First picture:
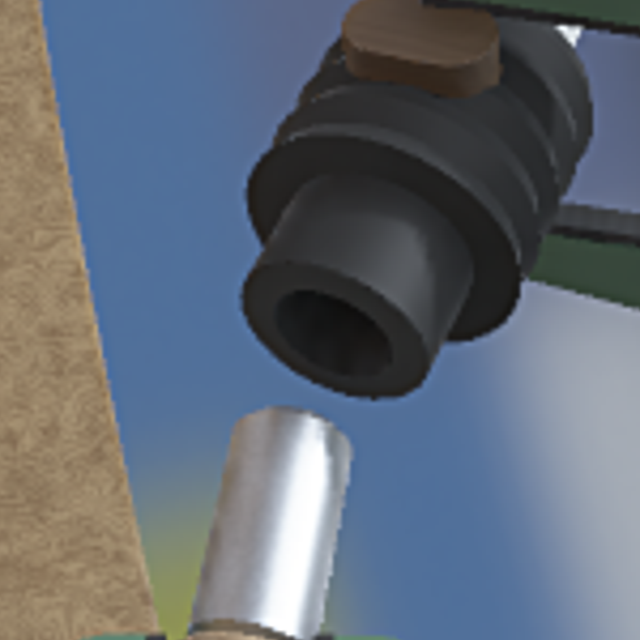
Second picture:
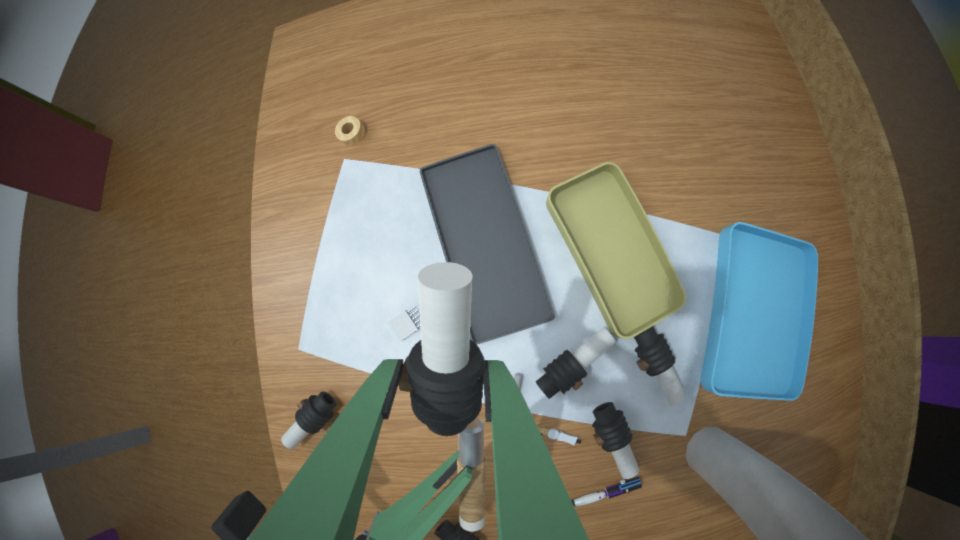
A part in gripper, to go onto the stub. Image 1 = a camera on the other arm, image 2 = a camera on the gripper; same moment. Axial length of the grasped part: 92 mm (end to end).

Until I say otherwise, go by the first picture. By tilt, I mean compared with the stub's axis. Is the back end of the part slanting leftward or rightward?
It slants rightward.
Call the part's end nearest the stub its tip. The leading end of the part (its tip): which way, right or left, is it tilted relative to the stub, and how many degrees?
Left, 14°
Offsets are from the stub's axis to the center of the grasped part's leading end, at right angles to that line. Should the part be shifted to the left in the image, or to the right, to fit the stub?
It should be shifted to the left.
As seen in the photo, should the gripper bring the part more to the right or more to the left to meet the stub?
It should bring it more to the left.
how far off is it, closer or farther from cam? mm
closer, 13.6 mm
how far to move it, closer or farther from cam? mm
farther, 13.6 mm
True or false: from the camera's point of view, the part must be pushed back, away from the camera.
True
